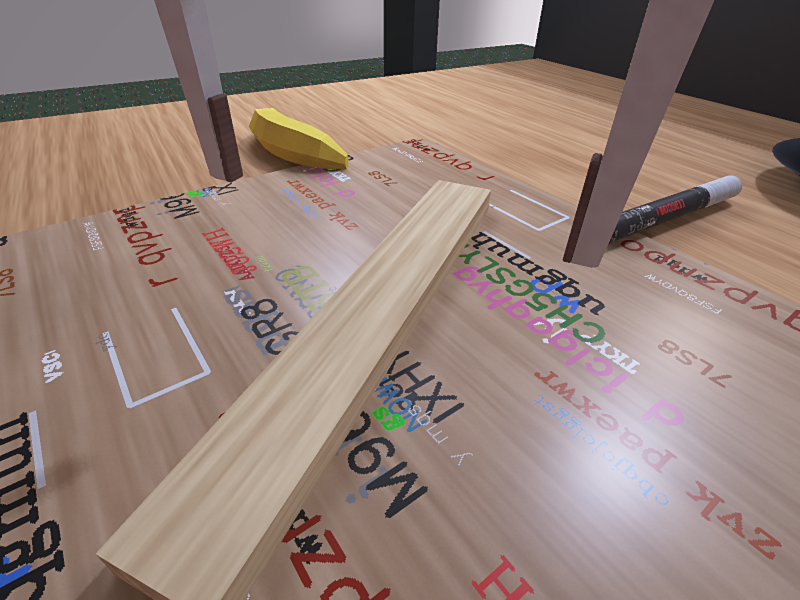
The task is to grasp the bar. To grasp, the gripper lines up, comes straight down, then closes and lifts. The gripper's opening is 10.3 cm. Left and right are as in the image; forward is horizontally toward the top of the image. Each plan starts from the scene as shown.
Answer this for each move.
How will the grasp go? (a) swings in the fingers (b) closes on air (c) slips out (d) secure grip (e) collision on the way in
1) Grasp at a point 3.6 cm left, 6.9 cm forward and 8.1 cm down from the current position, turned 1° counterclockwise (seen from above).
e
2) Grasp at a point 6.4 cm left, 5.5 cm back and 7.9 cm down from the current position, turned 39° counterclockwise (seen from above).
c
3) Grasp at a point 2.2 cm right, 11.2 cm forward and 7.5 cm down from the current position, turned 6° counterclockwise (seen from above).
d
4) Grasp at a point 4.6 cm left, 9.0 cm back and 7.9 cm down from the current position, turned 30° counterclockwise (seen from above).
b
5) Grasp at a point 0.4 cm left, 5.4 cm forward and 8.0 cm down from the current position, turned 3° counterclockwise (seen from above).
d
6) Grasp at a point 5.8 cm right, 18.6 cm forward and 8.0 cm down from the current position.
b
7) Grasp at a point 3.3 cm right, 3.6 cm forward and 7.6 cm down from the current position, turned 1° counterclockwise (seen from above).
e
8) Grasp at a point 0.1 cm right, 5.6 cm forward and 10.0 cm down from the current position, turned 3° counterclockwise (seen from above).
e
